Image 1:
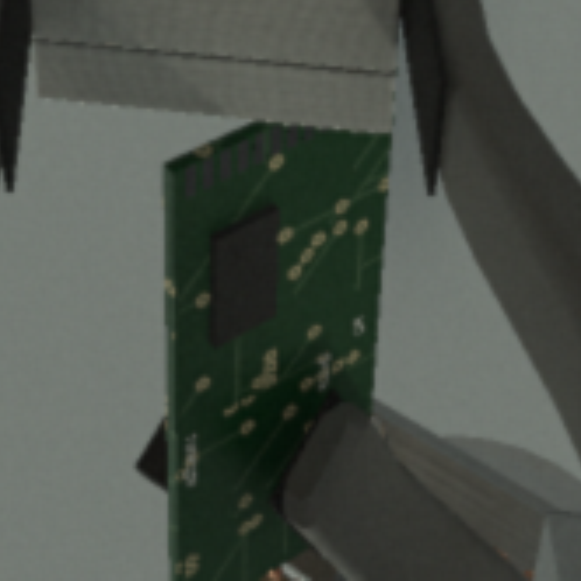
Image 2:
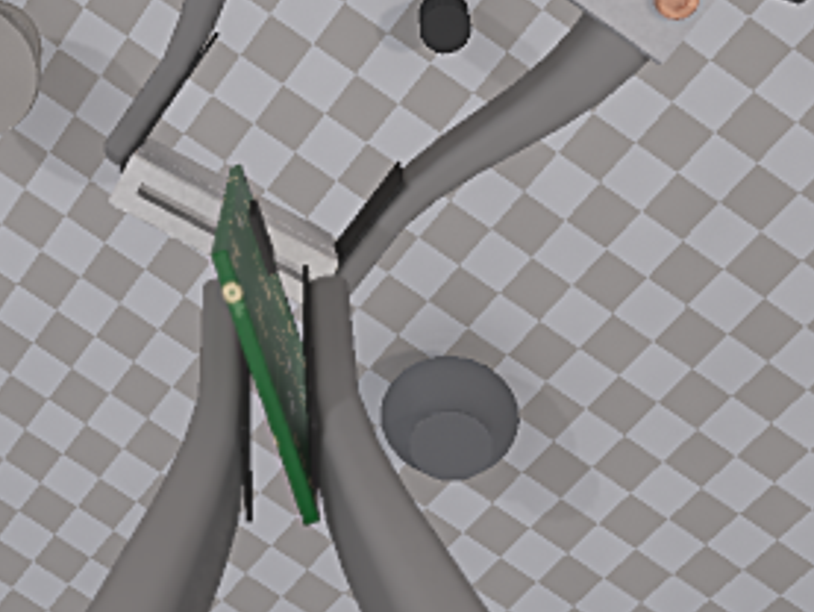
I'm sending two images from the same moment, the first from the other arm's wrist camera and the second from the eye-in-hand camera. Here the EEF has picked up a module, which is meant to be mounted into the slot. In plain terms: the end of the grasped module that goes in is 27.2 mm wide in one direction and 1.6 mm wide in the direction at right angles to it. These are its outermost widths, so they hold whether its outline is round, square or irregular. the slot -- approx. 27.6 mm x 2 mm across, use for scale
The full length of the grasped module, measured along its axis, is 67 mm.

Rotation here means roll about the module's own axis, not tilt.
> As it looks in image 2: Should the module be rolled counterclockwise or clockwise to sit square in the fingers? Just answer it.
clockwise
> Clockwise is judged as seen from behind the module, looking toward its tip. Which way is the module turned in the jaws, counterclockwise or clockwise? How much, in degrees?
counterclockwise, 17°
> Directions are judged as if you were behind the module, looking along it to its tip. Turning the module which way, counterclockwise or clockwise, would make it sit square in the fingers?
clockwise
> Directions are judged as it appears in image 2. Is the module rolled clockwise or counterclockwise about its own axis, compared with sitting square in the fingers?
counterclockwise
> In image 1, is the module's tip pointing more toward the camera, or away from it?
toward
